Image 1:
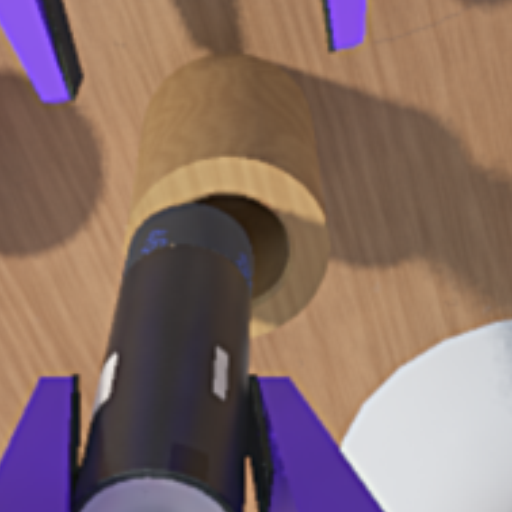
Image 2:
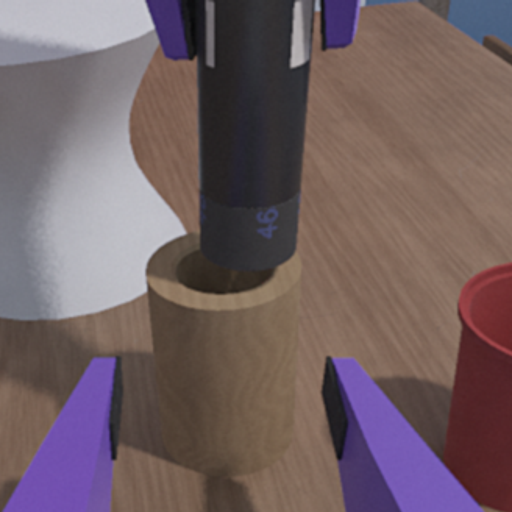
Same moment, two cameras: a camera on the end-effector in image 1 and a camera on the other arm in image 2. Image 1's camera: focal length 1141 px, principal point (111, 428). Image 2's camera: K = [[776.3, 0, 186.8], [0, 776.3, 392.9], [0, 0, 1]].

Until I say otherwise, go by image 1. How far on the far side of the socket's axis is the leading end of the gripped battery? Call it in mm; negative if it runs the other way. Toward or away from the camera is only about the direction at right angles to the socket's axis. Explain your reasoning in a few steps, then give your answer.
Image 1: tip at (189, 260), socket at (225, 254)
Image 2: tip at (247, 246), socket at (222, 265)
Let g be the gap along the axis, d the offset away from image 1's camera, and s the offset to the right in image 1
s ≈ -6.1 mm
In image 1 it looks 1.0 mm out along the axis: 0.47 g + 0.88 d + 0.03 s = 1.0
In image 2 it looks 4.0 mm out along the axis: 0.85 g + 0.51 d + 0.1 s = 4.0
Solving: g = 6.8 mm, d = -2.3 mm
So: -2.3
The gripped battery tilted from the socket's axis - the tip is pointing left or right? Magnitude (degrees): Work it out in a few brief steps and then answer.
Tip at (189, 260)
50 mm back along its center line: (167, 439)
If it were straight, that would be at (179, 443)
The difference has a component of 11.4 px left
At about 7.6 px/mm, that's 11.4 / 7.6 = 1.5 mm
Its tail end leans asin(1.5 / 50) = 2° that way, so its tip points right
So: Right, 2 degrees
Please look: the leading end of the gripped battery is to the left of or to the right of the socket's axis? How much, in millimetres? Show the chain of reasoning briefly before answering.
Tip at (189, 260), socket at (225, 254)
Gap along the axis ≈ 6.7 mm
Pushed straight in, it lands at (190, 241)
Its miss has a component of 35.5 px left
Scale that way ≈ 5.84 px/mm
Offset = 35.5 / 5.84 = 6.1 mm
So: Left, 6.1 mm
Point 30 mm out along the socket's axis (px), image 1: (225, 348)
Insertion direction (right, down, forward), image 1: [0.08, -0.60, 0.80]
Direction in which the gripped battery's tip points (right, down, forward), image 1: [0.11, -0.59, 0.80]
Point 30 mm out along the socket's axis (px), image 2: (219, 137)
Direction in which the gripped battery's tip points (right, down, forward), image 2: [0.03, 0.75, 0.66]
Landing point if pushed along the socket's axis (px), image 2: (248, 273)
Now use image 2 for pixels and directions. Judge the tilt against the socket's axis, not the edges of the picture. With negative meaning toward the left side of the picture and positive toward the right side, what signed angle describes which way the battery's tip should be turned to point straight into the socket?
+2°
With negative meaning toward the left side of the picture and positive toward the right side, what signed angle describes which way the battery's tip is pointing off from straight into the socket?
-2°
